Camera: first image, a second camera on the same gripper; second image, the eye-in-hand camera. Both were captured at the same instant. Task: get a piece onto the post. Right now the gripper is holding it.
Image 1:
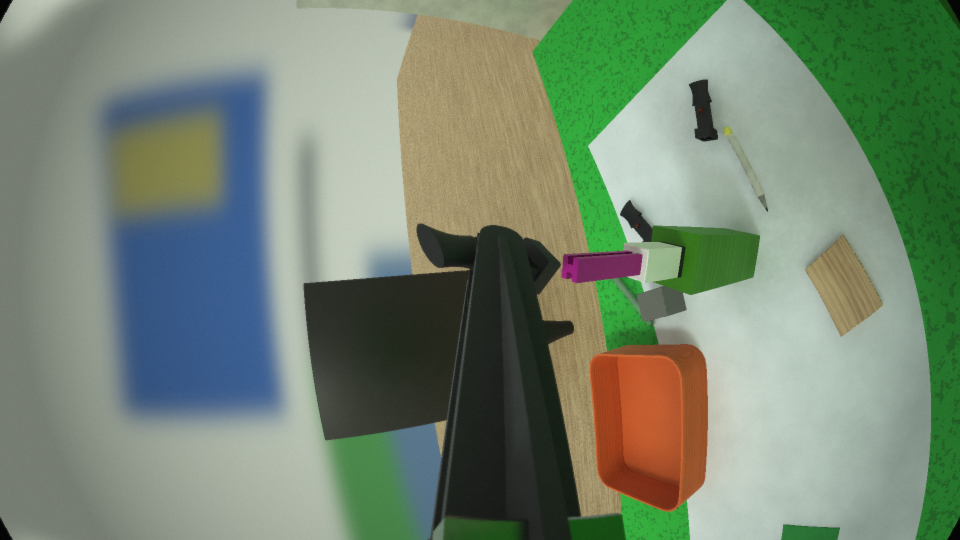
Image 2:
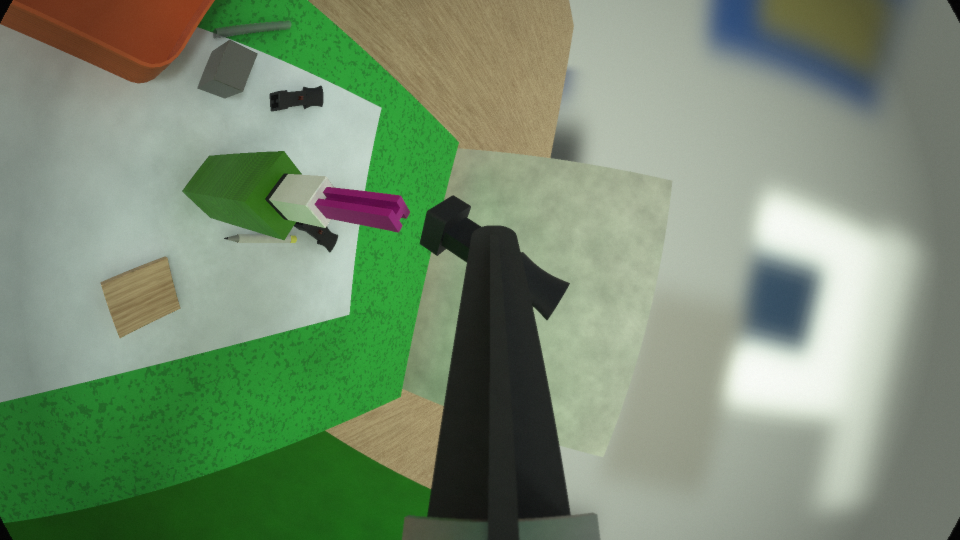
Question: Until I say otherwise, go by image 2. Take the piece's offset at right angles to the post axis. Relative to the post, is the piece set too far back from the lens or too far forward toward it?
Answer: Too far back from the lens, 2 mm.

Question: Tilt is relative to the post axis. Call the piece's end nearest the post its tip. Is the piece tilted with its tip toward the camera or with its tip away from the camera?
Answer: It's tilted 5° with its tip toward the camera.

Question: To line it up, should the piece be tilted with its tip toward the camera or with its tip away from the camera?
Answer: Tilt it 5° with its tip away from the camera.

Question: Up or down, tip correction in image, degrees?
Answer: Down 21°

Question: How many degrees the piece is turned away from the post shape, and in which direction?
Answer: 25° clockwise

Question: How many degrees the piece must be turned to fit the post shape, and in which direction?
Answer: 25° counterclockwise
